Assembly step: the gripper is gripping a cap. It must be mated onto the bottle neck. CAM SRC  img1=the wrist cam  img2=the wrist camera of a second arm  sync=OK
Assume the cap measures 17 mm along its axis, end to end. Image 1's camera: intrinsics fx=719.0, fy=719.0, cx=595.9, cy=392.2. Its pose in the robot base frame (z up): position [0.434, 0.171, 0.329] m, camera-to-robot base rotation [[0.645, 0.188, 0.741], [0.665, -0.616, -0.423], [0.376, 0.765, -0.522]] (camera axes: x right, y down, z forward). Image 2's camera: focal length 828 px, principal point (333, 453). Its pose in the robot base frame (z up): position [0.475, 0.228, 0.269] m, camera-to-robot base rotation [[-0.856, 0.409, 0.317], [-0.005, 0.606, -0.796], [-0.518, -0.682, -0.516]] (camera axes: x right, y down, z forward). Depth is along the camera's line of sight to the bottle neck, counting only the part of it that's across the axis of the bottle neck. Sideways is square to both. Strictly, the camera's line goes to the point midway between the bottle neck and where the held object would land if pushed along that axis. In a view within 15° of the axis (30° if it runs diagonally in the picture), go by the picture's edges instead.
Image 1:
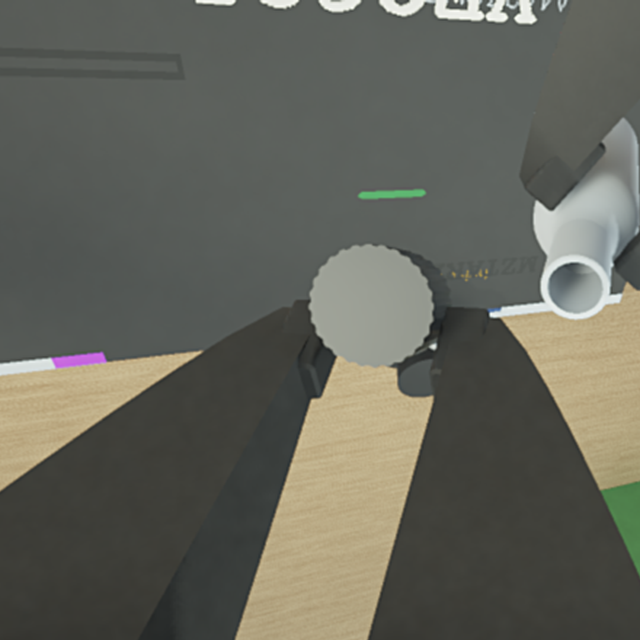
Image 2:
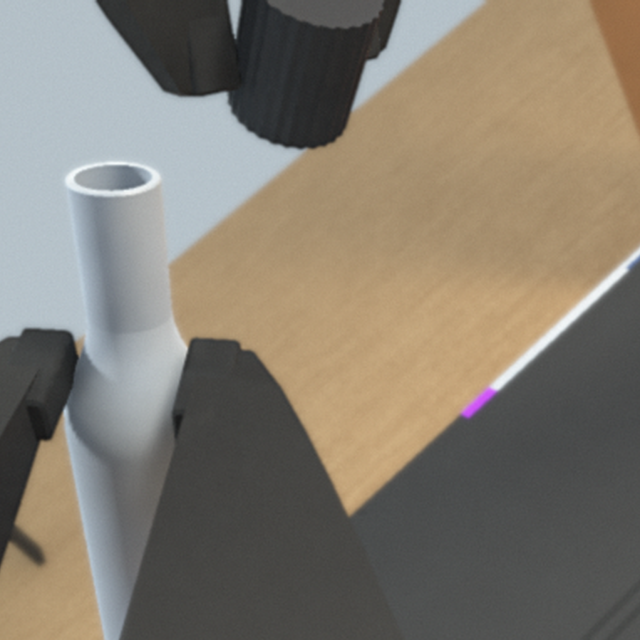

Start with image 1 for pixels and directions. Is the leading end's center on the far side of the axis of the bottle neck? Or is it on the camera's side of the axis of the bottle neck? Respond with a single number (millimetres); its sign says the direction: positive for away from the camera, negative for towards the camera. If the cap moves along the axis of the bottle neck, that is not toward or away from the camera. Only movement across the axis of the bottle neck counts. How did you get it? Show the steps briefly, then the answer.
Image 1: leading end at (400, 303), bottle neck at (575, 288)
Image 2: leading end at (288, 107), bottle neck at (113, 177)
Let g be the gap along the axis, d the offset away from image 1's camera, and s the offset to the right in image 1
s ≈ -24.8 mm
In image 1 it looks 7.1 mm out along the axis: 0.41 g + 0.88 d + 0.24 s = 7.1
In image 2 it looks 8.1 mm out along the axis: 0.94 g + 0.33 d - 0.02 s = 8.1
Solving: g = 3.4 mm, d = 13.2 mm
Final answer: 13.2

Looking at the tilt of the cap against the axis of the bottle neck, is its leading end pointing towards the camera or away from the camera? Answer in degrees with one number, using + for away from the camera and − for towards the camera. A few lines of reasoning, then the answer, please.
Leading end at (400, 303)
10 mm back along its center line: (384, 305)
If it were straight, that would be at (381, 331)
The difference has a component of 22.9 px towards the camera
At about 5.8 px/mm, that's 22.9 / 5.8 = 3.9 mm
Its tail end leans asin(3.9 / 10) = 23° that way, so its leading end points away from the camera
Final answer: 23

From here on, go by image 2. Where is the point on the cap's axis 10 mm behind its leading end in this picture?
(303, 39)

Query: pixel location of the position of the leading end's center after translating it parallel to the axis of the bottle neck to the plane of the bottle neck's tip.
(287, 134)

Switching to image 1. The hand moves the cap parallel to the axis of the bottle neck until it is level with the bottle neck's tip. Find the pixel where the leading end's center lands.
(406, 293)

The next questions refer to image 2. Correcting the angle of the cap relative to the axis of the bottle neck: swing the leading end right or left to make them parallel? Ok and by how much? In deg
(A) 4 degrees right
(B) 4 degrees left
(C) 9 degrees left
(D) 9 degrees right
D
